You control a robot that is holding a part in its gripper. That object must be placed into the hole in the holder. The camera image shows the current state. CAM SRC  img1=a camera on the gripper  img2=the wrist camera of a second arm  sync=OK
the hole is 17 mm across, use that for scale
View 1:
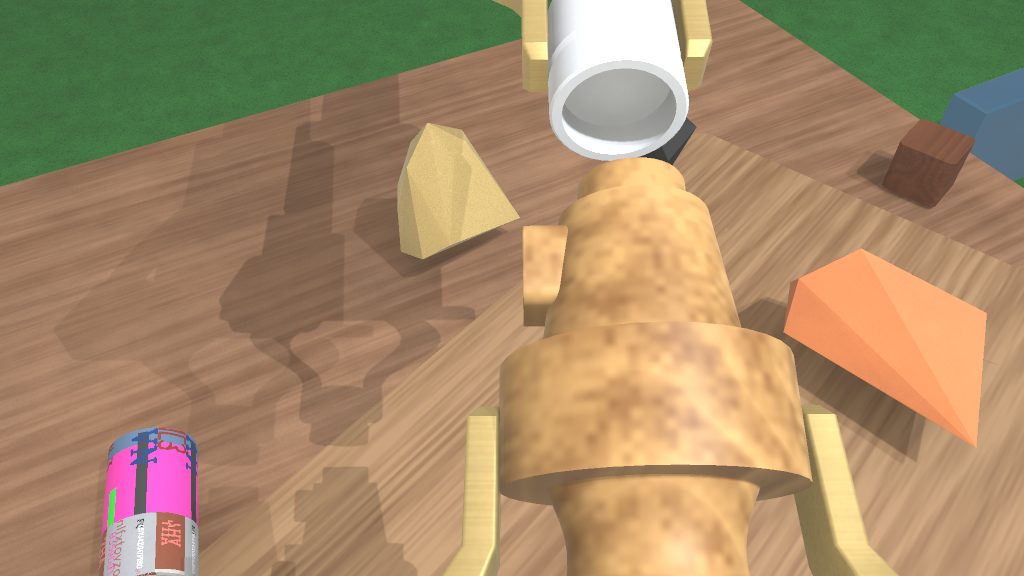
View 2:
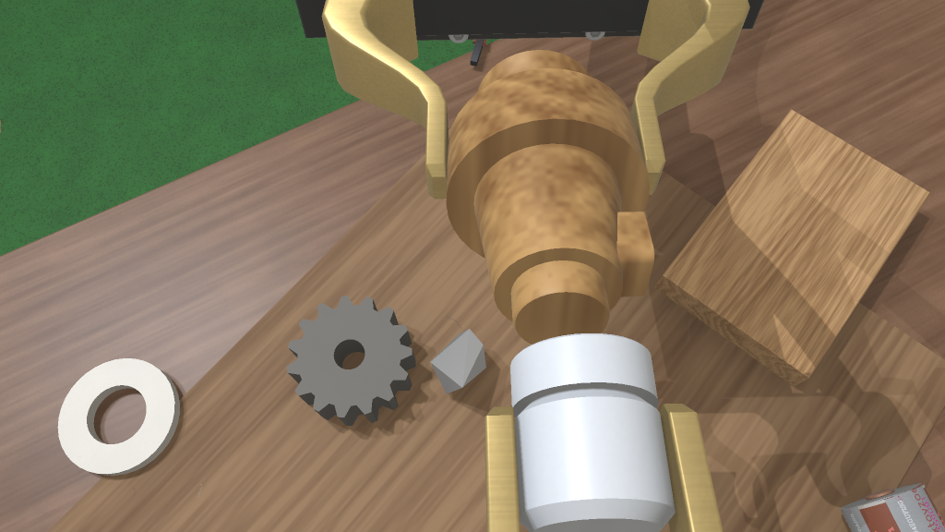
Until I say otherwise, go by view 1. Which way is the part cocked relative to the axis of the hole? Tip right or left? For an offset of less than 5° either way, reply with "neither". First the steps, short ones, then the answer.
Tip at (630, 184)
50 mm back along its center line: (654, 538)
If it were straight, that would be at (666, 521)
The difference has a component of 15.0 px left
At about 8.65 px/mm, that's 15.0 / 8.65 = 1.7 mm
Its back end leans asin(1.7 / 50) = 2° that way, so its tip points right
=> neither
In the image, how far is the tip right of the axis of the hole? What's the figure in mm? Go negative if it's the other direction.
0.5
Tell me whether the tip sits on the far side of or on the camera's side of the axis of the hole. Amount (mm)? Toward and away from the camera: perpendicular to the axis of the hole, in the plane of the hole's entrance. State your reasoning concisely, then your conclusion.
View 1: tip at (630, 184), hole at (618, 114)
View 2: tip at (561, 322), hole at (579, 362)
Let g be the gap along the axis, d the offset away from view 1's camera, and s the offset to the right in view 1
s ≈ 0.5 mm
In view 1 it looks 10.4 mm out along the axis: 0.69 g + 0.73 d = 10.4
In view 2 it looks 6.6 mm out along the axis: 0.92 g - 0.37 d + 0.12 s = 6.6
Solving: g = 9.3 mm, d = 5.5 mm
=> 5.5 mm to the far side
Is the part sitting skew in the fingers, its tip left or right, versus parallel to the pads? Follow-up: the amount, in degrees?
0°
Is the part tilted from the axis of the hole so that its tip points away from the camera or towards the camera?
towards
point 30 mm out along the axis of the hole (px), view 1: (636, 278)
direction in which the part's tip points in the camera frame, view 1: [0.00, -0.92, 0.38]
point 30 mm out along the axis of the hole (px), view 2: (563, 198)
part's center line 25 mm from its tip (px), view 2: (548, 215)
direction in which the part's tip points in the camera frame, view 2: [0.01, 0.74, -0.68]
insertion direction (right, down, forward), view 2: [0.01, 0.86, -0.51]
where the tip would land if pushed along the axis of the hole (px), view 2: (566, 376)
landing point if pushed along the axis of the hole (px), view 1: (625, 139)
